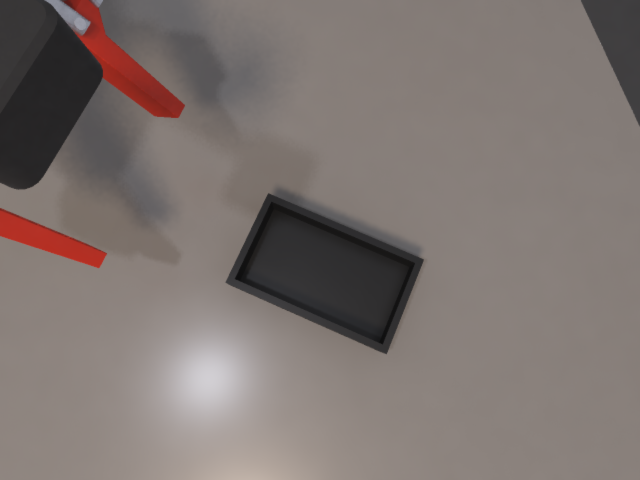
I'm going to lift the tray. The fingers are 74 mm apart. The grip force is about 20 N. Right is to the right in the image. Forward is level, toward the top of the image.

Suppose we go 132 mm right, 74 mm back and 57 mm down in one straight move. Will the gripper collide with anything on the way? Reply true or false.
true
